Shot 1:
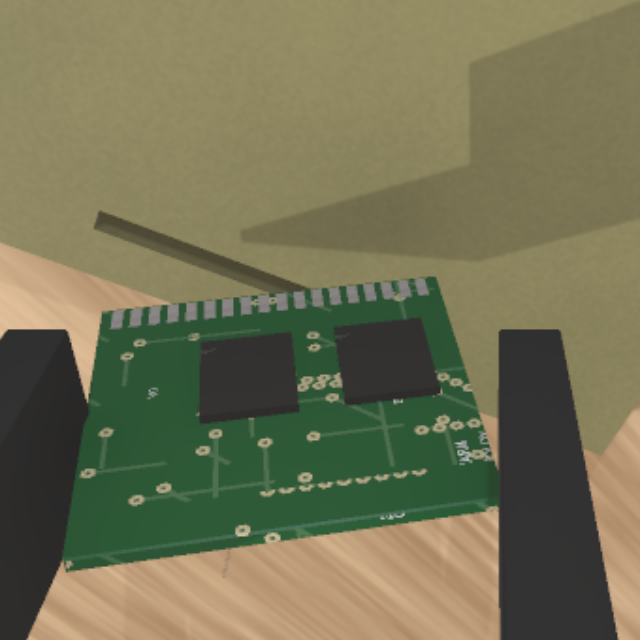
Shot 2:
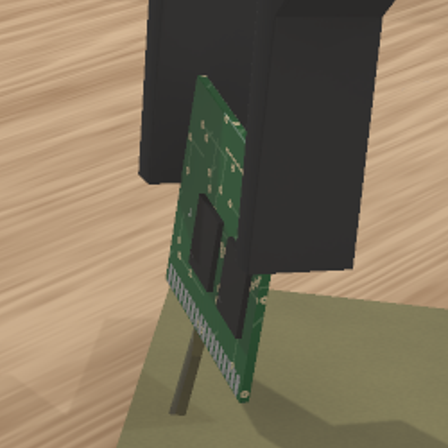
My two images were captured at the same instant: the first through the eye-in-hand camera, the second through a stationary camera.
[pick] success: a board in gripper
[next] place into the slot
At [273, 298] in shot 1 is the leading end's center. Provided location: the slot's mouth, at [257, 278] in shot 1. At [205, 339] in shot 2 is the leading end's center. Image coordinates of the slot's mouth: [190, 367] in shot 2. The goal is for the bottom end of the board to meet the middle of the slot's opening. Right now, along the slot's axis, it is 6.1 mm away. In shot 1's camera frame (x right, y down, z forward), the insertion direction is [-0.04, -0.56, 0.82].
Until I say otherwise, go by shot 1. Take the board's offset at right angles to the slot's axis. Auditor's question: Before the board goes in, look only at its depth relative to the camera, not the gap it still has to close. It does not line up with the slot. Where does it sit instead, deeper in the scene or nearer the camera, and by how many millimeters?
Nearer the camera, 2 mm

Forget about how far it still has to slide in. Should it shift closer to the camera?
No

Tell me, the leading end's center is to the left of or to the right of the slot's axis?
Right

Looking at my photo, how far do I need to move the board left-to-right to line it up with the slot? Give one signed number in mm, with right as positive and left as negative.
-2 mm

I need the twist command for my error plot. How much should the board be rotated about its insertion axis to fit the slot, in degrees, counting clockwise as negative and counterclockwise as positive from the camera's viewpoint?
-26°

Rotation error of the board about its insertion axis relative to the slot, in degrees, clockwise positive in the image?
-26

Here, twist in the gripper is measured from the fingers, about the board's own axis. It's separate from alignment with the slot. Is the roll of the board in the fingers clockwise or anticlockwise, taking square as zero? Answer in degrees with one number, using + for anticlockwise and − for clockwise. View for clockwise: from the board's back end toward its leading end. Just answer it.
0

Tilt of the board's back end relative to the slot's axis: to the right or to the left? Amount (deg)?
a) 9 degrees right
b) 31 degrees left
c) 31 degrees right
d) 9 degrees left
a

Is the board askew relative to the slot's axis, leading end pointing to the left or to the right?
Left

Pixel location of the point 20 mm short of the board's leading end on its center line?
[282, 403]

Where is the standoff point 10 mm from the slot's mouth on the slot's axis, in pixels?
[244, 324]

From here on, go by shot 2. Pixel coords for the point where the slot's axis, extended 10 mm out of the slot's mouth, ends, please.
[195, 310]

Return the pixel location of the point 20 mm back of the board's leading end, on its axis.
[223, 232]

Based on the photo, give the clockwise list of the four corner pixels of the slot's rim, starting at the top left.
[194, 323], [210, 325], [185, 416], [168, 414]

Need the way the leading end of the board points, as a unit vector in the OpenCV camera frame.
[-0.18, 0.90, 0.40]

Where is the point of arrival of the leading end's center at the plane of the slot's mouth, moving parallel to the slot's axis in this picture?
[202, 374]

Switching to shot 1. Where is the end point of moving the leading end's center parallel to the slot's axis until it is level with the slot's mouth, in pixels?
[280, 271]

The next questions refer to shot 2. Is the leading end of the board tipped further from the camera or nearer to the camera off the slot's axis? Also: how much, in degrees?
9 degrees further
